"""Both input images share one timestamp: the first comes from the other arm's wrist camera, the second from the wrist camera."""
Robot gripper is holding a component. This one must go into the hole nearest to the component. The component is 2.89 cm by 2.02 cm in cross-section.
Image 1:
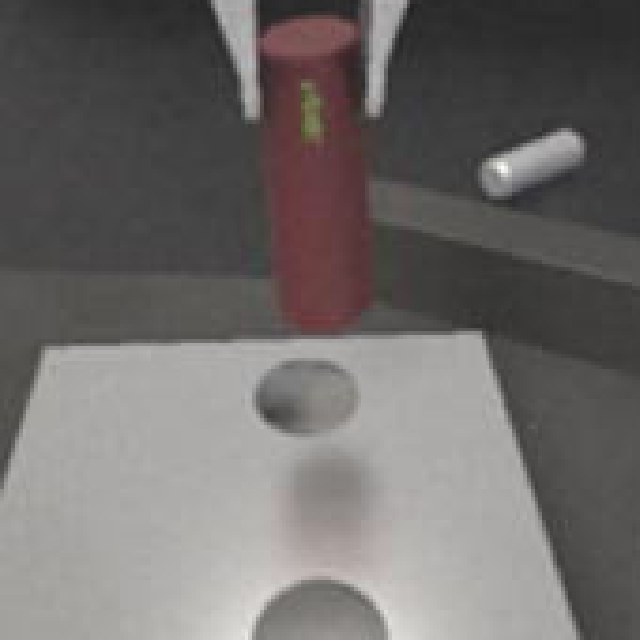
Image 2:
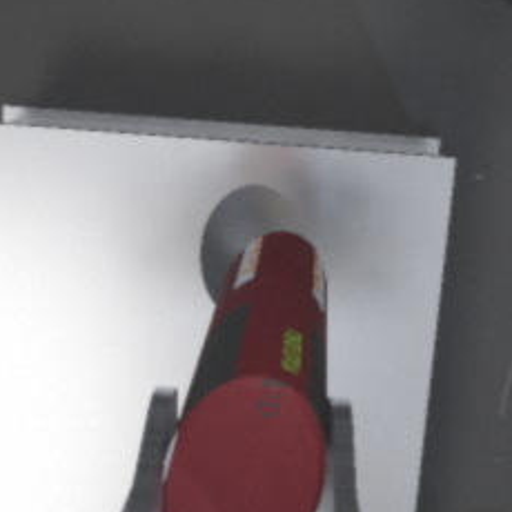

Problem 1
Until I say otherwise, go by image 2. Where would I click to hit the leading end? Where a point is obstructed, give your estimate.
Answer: (272, 300)
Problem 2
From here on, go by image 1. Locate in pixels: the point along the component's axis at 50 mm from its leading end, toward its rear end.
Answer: (310, 74)
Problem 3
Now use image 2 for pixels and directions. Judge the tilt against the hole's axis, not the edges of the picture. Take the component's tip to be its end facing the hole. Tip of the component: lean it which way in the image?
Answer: Left
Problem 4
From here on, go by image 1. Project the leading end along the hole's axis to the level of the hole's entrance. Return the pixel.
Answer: (328, 395)
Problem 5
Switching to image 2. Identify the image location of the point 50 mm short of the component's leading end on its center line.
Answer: (248, 449)
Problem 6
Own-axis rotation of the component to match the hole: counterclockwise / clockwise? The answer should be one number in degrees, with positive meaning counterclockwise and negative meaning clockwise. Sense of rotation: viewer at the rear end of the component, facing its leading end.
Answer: 10
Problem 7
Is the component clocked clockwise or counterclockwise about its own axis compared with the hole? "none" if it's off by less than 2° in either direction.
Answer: clockwise
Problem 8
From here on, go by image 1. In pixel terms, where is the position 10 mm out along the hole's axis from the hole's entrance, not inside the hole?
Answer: (305, 355)
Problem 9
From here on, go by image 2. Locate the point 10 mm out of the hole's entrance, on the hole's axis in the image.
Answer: (250, 271)
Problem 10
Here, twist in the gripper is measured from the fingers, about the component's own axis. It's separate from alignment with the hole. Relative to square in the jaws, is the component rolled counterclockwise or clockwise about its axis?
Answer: clockwise
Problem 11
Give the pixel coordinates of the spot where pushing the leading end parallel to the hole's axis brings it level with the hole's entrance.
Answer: (274, 258)
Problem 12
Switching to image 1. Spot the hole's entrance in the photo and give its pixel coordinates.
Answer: (306, 395)
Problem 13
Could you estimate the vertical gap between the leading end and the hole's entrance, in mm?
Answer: 23 mm
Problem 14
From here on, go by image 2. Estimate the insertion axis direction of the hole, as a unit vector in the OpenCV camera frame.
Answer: [-0.03, -0.17, 0.98]
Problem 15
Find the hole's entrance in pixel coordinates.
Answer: (252, 254)
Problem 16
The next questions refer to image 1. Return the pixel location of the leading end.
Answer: (326, 301)
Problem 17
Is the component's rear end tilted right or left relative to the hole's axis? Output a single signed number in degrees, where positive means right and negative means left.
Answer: -3
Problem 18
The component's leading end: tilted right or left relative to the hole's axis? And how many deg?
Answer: right, 3°
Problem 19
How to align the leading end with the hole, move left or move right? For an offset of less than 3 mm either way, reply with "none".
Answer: left
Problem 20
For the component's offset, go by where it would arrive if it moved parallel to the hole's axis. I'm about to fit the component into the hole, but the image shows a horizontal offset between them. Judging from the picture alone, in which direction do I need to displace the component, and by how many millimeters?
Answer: Left, 5 mm.
